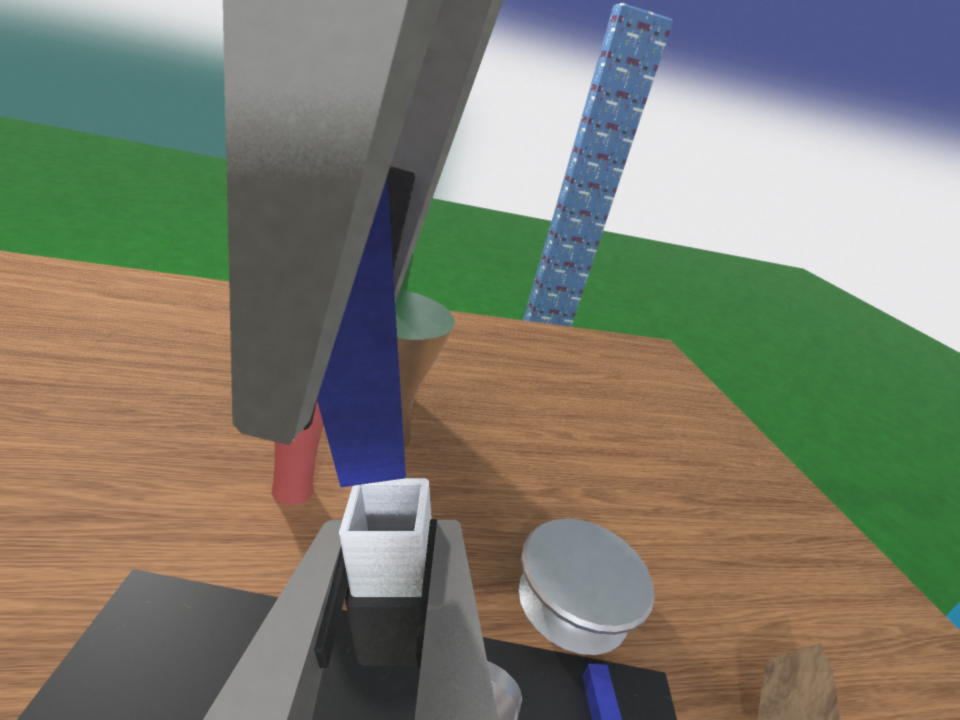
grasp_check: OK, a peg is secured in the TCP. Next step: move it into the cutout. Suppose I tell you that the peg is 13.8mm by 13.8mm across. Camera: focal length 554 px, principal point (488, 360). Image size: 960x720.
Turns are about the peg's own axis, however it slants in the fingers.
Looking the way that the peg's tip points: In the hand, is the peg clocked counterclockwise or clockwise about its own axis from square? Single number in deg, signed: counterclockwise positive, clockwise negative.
15

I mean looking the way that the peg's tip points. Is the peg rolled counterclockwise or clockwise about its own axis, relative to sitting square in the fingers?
counterclockwise
